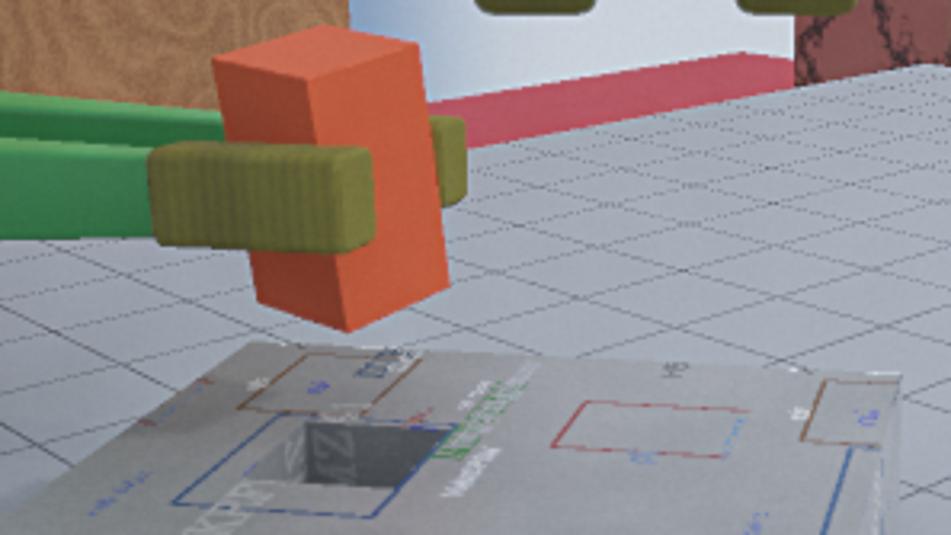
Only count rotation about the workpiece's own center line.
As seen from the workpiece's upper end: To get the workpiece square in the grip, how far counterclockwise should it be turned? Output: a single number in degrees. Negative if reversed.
27.6
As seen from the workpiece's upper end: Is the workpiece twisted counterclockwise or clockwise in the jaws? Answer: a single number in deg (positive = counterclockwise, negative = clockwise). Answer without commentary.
-27.6
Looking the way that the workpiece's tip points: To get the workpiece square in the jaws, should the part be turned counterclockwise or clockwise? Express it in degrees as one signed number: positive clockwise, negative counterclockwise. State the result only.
-27.6
